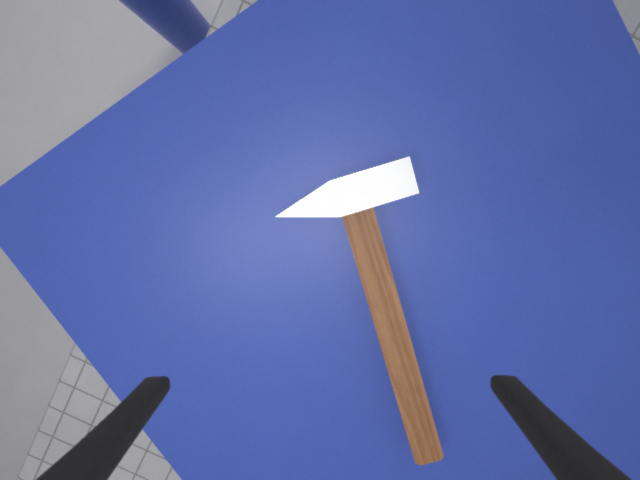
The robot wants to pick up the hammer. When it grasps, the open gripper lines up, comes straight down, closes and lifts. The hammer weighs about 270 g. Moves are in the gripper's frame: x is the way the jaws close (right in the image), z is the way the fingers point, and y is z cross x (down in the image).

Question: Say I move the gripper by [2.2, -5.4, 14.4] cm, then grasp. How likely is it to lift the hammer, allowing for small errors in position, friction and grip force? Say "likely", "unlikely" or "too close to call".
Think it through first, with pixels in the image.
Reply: Open fingertips: [291, 176] and [435, 174]
Their height above the table: 1.0 cm
Way in: clear.
The fingers overlap it by 1.1 cm from their tips.
They meet a corner or a slope.
That's too steep for friction to hold.
Answer: unlikely
